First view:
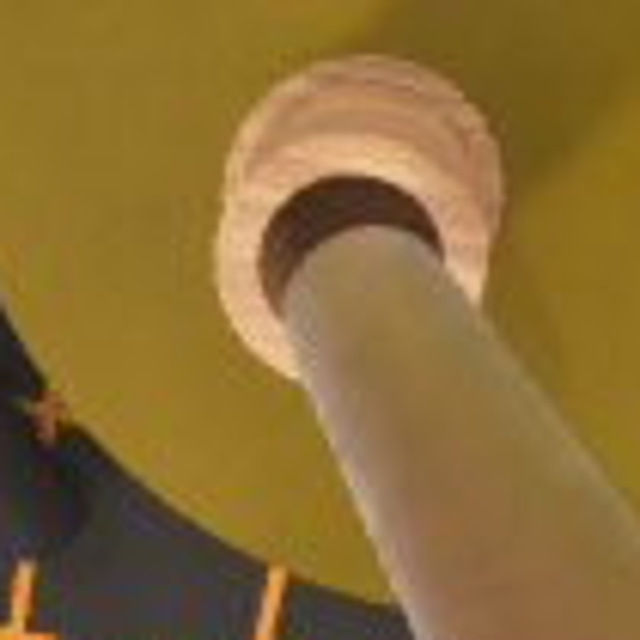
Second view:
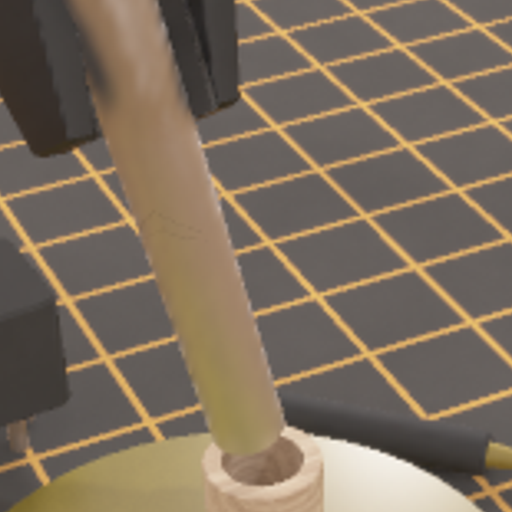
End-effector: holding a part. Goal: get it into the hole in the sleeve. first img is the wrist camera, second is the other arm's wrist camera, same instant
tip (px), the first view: [369, 311]
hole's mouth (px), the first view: [350, 264]
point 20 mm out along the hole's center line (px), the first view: [338, 340]
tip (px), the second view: [248, 427]
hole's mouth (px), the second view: [262, 459]
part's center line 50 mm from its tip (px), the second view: [185, 238]
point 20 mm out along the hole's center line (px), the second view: [258, 381]
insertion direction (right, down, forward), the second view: [0.05, 0.74, 0.67]
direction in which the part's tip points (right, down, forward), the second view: [0.22, 0.63, 0.75]
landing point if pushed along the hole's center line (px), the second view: [250, 460]
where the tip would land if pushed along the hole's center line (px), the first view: [373, 280]

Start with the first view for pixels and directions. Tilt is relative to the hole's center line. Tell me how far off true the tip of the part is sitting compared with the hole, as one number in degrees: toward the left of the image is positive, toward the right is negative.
12.8°

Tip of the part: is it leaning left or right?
Left.

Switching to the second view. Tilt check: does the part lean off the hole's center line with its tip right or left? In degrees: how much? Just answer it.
right, 10.4°

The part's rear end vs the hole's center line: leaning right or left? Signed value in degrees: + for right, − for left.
-10.4
